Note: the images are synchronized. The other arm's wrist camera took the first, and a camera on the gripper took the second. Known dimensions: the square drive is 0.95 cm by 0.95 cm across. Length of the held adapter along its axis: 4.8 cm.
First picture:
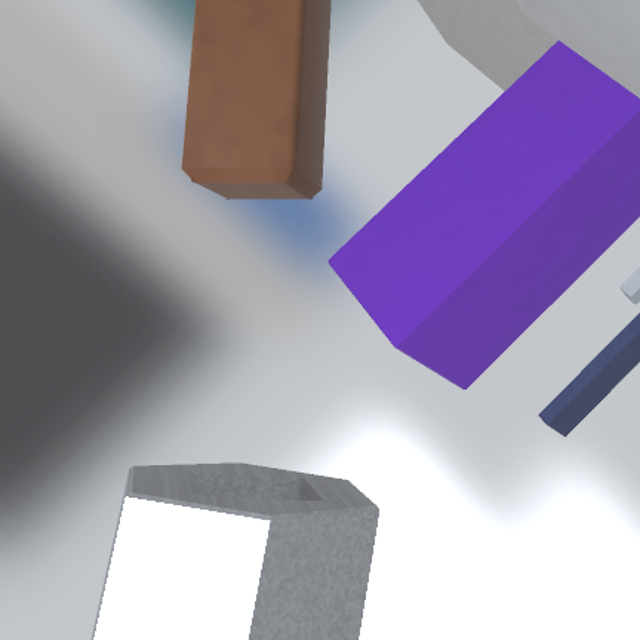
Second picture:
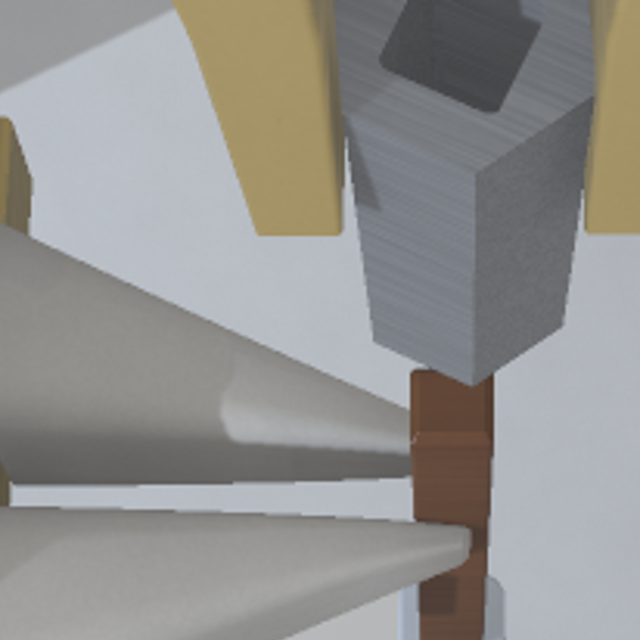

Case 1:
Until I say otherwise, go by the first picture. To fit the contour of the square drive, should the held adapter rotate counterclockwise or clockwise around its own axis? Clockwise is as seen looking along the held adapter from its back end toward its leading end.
Counterclockwise
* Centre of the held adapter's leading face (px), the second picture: (463, 283)
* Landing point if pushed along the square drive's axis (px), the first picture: (271, 194)
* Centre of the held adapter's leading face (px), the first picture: (253, 485)
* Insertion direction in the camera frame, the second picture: [0.01, 0.27, 0.96]
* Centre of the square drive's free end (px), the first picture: (255, 191)
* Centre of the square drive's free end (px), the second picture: (452, 402)
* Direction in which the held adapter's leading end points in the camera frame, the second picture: [0.02, 0.14, 0.99]

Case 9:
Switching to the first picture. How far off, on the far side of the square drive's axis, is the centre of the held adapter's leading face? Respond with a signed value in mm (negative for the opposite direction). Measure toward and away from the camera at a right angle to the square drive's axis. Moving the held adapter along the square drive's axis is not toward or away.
1

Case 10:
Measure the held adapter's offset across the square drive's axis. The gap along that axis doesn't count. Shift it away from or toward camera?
Toward
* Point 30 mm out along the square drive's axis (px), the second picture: (452, 264)

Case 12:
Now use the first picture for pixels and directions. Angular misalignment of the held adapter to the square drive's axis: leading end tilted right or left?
Right

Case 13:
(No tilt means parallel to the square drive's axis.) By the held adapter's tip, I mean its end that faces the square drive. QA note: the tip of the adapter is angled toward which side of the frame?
Right
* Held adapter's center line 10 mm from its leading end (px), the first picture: (228, 614)
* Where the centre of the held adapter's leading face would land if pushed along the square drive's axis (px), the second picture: (462, 394)
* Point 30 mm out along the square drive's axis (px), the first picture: (231, 558)

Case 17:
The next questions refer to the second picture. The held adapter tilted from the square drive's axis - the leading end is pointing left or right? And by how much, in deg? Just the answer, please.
Right, 0.3°
